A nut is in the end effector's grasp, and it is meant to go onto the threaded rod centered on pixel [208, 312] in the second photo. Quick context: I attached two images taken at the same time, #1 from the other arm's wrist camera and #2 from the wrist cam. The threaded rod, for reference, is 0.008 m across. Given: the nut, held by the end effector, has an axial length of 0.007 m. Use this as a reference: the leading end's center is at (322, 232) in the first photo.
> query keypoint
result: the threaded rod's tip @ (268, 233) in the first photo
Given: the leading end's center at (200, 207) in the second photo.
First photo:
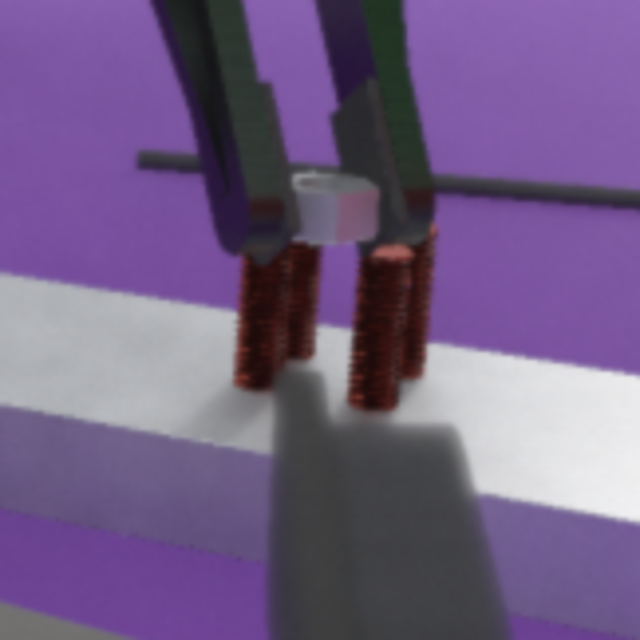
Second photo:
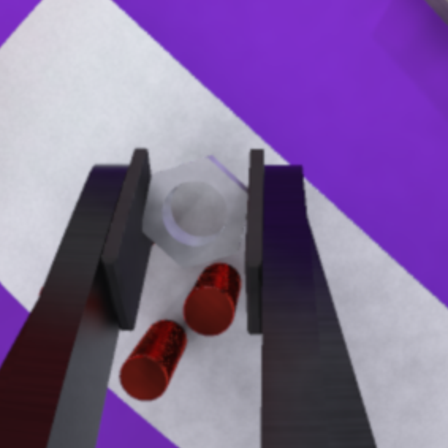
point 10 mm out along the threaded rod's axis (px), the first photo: (272, 165)
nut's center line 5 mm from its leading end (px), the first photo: (324, 196)
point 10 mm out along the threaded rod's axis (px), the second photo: (200, 330)
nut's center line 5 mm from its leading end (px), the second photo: (196, 211)
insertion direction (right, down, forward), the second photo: [0.00, 0.07, 1.00]
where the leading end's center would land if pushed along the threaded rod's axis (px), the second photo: (204, 204)
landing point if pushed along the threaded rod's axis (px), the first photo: (320, 264)
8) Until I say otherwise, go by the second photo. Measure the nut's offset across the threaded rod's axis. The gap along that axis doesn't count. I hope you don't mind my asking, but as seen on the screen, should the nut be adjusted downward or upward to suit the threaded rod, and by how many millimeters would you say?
Downward, 16.0 mm
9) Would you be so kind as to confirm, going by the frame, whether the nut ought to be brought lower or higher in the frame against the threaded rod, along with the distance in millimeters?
Lower, 16.0 mm
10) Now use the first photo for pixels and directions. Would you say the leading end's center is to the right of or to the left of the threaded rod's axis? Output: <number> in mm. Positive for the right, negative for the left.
7.4
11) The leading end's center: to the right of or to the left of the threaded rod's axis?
right
